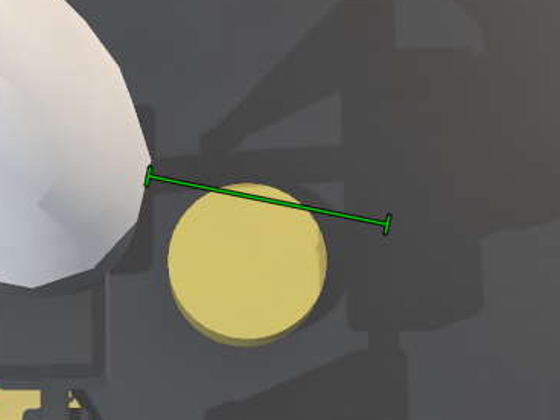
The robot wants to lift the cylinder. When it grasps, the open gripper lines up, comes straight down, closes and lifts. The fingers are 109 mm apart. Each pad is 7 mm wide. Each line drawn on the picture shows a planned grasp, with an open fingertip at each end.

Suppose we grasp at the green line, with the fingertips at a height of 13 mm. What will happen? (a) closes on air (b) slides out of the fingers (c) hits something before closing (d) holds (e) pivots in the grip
b
